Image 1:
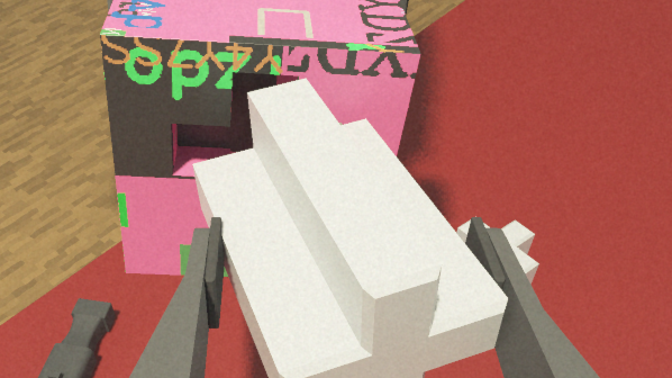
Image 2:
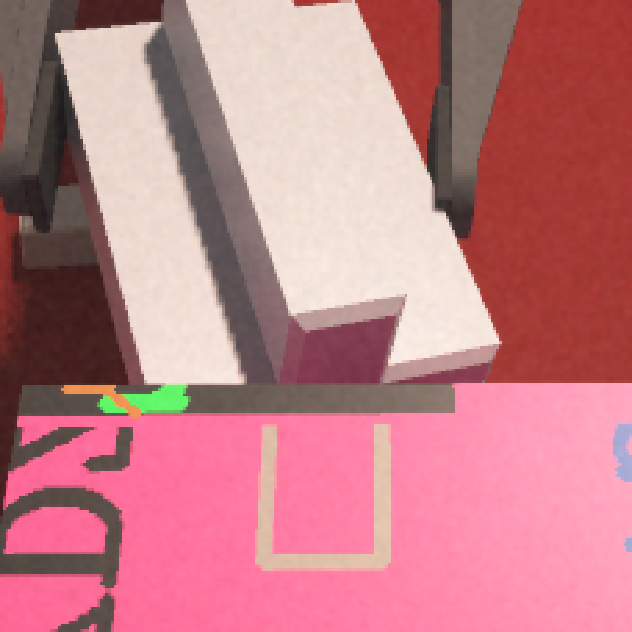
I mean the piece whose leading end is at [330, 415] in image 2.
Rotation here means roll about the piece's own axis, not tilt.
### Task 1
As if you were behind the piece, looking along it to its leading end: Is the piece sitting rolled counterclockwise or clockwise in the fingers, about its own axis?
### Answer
Counterclockwise
